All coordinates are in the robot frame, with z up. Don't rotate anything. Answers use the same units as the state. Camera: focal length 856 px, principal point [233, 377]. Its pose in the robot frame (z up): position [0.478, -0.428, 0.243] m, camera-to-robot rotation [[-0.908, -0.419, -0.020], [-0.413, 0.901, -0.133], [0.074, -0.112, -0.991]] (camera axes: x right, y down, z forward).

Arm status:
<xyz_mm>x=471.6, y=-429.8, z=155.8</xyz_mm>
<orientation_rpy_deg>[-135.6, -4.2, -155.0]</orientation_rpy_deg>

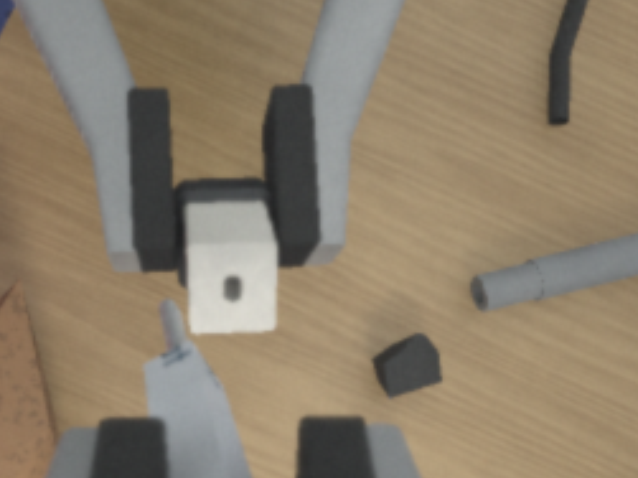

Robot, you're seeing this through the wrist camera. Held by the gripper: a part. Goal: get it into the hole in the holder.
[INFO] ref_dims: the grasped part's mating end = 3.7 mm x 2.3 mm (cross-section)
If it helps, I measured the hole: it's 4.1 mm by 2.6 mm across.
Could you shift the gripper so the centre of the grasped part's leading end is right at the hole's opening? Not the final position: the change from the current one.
x=-6.4, y=-7.0, z=-3.6
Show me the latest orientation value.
[-135.6, -4.2, -155.0]
